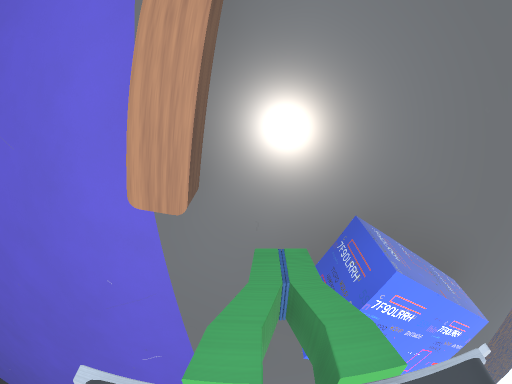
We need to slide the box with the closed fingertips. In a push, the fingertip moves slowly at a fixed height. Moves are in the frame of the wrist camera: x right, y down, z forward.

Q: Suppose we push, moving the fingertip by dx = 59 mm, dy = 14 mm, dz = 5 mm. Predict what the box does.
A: It slides, and turns clockwise by about 15° (seen from above).
